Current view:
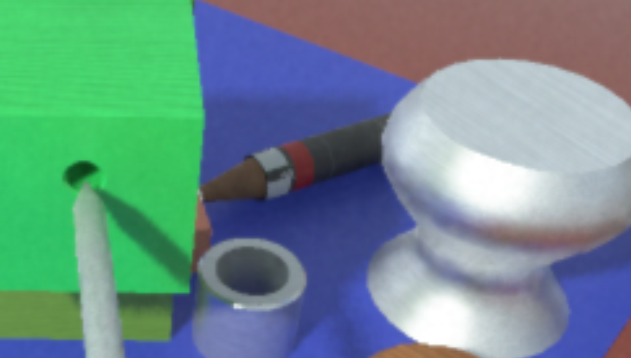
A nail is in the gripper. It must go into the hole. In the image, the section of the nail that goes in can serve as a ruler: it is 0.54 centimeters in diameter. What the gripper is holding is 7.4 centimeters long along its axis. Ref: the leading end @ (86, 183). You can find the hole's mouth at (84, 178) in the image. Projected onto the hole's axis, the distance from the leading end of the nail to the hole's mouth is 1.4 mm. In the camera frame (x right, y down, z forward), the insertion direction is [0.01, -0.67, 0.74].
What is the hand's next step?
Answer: Swing the nail's rear end 5° left and 5° away from the camera, pivoting on its leading end. Then push it straight in.
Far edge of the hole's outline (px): (83, 193)
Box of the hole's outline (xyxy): [65, 163, 102, 193]
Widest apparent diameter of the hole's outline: 37 px
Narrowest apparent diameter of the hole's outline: 30 px
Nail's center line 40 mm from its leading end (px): (102, 331)
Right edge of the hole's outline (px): (103, 180)
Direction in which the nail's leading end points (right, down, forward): [-0.08, -0.61, 0.79]
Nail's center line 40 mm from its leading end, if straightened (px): (77, 348)
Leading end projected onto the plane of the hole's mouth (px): (86, 179)
